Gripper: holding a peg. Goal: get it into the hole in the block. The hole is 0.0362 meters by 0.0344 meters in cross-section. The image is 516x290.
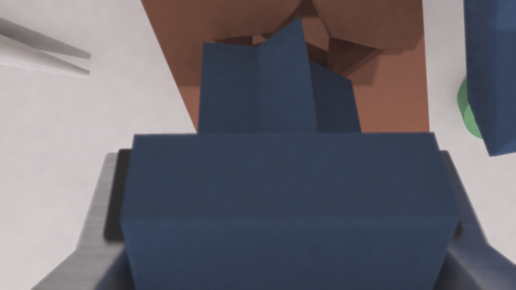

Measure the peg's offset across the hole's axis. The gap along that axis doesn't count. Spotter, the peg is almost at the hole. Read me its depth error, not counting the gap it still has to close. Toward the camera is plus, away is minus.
-0.8 mm
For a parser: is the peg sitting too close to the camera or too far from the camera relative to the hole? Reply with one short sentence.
It is too far from the camera.
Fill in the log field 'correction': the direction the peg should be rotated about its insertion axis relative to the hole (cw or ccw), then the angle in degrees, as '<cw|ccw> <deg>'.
ccw 14
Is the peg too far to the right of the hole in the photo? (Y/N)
N
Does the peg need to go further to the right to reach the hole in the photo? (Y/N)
Y
